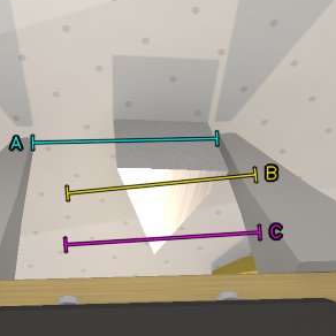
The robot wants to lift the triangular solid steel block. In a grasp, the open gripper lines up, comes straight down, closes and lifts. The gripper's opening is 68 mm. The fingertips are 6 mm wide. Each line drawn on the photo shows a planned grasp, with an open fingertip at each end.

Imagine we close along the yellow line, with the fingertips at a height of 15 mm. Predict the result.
It's held firmly, and lifts cleanly.
